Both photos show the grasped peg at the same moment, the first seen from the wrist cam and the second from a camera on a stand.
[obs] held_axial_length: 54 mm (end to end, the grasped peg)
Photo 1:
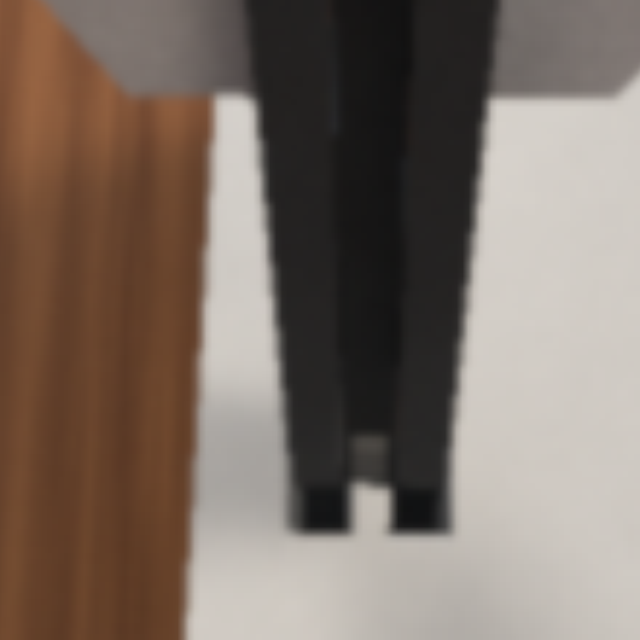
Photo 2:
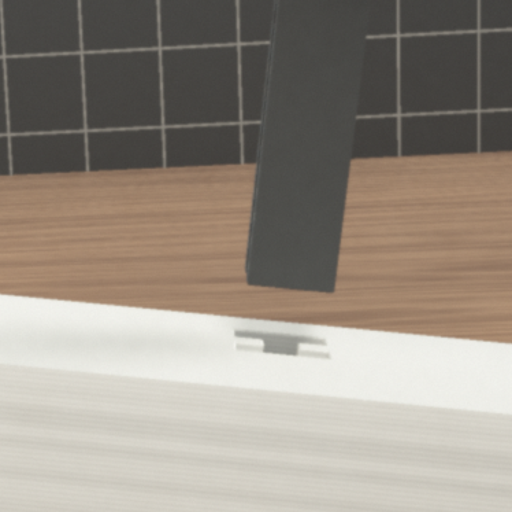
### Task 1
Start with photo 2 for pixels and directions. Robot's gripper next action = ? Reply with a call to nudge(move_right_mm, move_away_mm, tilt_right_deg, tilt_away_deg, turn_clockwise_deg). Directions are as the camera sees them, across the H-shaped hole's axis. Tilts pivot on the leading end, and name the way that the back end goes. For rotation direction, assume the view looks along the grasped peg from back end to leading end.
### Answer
nudge(0.0, -0.1, 0, 0, 0)
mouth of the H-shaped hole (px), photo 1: [370, 457]
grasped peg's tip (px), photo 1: [369, 413]
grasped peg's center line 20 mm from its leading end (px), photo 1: [370, 260]
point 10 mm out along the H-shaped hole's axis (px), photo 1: [370, 393]
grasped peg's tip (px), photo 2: [288, 280]
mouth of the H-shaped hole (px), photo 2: [280, 343]
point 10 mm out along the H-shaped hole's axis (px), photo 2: [291, 253]
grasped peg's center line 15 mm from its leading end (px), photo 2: [304, 142]
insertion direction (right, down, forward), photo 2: [-0.08, 0.96, 0.25]
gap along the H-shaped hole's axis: 7.0 mm
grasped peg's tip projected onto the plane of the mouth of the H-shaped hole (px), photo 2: [280, 343]
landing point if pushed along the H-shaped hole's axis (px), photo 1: [368, 457]

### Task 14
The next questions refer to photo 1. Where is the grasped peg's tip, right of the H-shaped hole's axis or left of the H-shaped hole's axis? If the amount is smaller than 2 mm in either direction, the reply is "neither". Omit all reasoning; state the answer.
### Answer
neither
